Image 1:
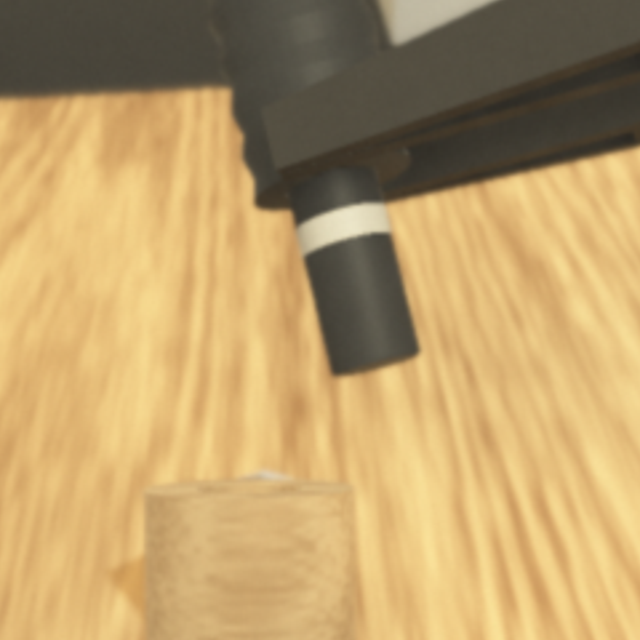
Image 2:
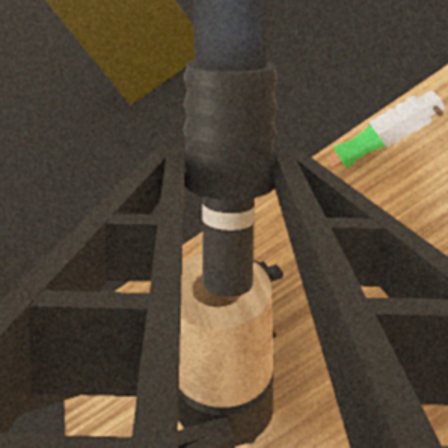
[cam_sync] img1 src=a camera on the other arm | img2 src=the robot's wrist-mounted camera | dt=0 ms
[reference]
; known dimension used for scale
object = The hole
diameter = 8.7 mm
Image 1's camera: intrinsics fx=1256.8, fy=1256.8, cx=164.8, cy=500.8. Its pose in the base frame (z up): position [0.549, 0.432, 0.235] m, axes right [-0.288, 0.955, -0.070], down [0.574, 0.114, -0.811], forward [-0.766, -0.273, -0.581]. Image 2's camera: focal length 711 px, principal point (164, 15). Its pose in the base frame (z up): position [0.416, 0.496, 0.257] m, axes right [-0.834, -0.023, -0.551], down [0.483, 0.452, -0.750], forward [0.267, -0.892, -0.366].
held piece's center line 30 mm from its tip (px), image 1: (291, 22)
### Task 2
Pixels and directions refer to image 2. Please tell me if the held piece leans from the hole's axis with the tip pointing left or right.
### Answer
left
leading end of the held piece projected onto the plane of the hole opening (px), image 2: (230, 336)
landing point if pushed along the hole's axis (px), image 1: (376, 487)
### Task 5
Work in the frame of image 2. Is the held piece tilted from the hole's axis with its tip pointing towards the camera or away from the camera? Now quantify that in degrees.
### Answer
towards, 14°
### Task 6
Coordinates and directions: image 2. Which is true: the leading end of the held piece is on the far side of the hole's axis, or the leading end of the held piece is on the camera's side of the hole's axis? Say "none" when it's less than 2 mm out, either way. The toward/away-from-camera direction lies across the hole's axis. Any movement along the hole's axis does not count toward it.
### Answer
camera's side
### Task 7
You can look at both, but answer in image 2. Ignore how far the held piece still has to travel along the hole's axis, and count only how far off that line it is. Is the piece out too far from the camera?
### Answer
No
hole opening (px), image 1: (248, 488)
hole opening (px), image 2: (217, 287)
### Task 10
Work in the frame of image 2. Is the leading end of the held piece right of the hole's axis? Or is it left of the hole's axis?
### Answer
right
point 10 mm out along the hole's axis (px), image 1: (247, 371)
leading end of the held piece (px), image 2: (227, 284)
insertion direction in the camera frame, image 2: [0.07, 0.93, 0.36]
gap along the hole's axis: 10 mm
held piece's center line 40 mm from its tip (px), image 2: (231, 21)
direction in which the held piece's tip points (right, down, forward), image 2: [0.00, 0.99, 0.12]
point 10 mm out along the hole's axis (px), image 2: (214, 239)
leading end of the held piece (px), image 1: (376, 366)
